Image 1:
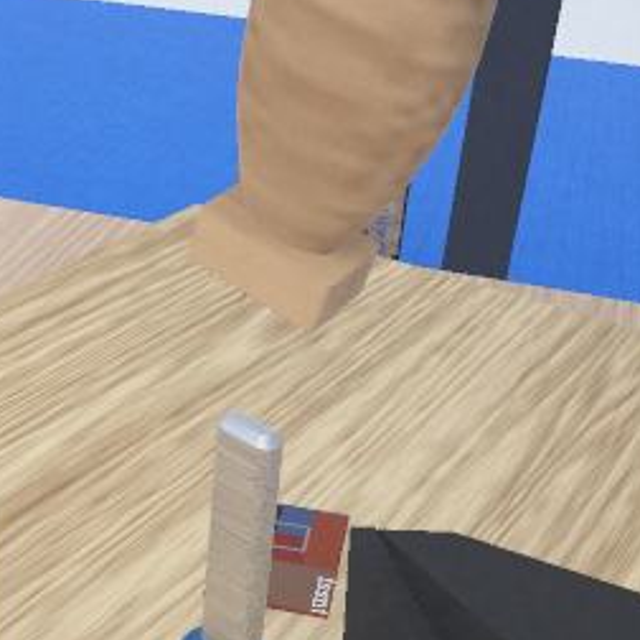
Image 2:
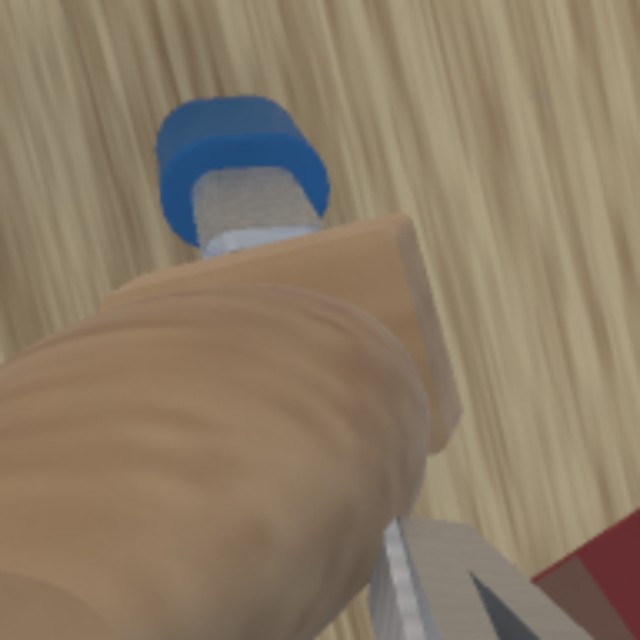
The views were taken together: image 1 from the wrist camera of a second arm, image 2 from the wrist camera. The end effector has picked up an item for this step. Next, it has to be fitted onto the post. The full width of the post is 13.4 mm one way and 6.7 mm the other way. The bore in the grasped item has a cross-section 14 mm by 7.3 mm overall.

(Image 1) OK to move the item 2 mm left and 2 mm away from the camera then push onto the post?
Not yet. That move goes the wrong way. Tilt the item's back end 12 degrees left and 11 degrees away from the camera, pivoting on its leading end. Roll it 12 degrees clockwise, as seen from its back end. Shift the item 2 mm left and 2 mm toward the camera. Then guide it straight on.
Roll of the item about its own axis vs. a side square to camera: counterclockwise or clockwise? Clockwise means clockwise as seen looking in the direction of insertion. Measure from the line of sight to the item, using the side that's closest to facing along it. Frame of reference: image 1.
clockwise
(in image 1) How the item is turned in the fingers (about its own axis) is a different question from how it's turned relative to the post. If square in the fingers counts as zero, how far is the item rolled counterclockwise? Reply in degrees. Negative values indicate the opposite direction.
21
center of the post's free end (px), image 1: (251, 423)
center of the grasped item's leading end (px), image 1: (274, 274)
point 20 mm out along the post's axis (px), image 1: (260, 319)
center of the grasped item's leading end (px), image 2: (294, 348)
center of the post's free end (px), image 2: (271, 263)
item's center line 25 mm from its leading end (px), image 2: (223, 420)
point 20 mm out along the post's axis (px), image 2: (286, 302)
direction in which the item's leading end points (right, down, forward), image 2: [0.30, -0.19, 0.94]
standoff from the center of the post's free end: 27 mm
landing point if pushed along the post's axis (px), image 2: (273, 289)
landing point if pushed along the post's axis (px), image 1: (260, 419)
